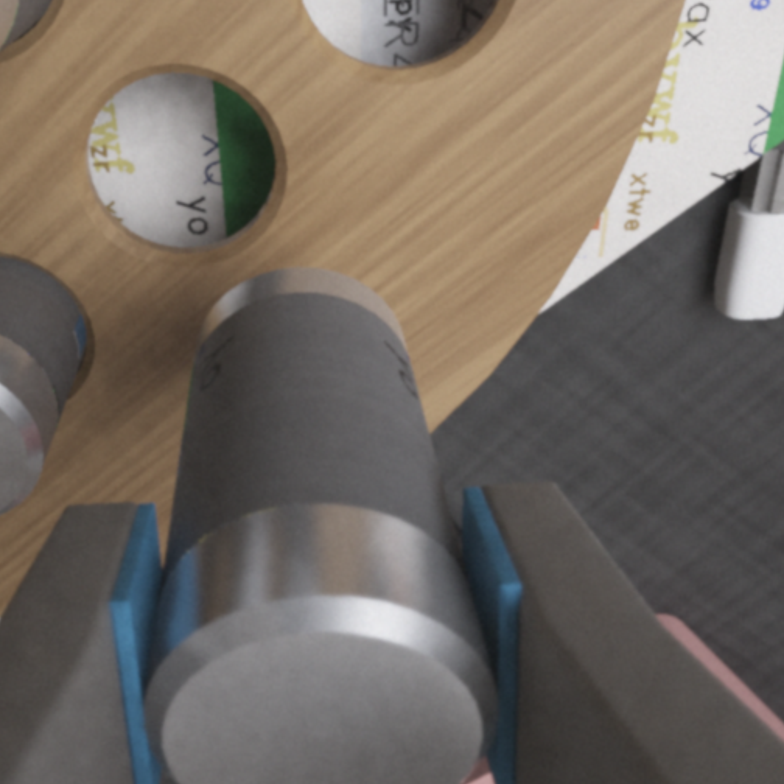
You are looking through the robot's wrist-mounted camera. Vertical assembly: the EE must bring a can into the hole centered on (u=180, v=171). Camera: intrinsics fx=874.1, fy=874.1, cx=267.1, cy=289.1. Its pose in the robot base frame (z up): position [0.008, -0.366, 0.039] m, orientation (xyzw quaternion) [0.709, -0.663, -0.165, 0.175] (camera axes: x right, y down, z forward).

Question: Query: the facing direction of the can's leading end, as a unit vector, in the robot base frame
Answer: [0.00, 0.00, -1.00]
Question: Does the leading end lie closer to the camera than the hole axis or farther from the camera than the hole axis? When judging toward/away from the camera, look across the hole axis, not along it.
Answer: farther
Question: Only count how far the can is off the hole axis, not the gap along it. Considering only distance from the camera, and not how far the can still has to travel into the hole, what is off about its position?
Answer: It is too far from the camera
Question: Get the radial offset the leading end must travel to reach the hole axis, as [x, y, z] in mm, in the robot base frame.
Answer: [18.9, 22.2, 0.0]
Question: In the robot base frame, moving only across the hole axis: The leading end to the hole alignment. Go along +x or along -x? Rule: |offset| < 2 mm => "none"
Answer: +x
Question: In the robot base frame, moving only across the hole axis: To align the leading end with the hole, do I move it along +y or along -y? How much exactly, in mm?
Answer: +y, 22.2 mm
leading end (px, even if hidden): (299, 354)
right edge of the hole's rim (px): (275, 179)
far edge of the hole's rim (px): (176, 257)
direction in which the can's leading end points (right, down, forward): [0.00, -0.47, 0.88]
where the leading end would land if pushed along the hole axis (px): (295, 273)
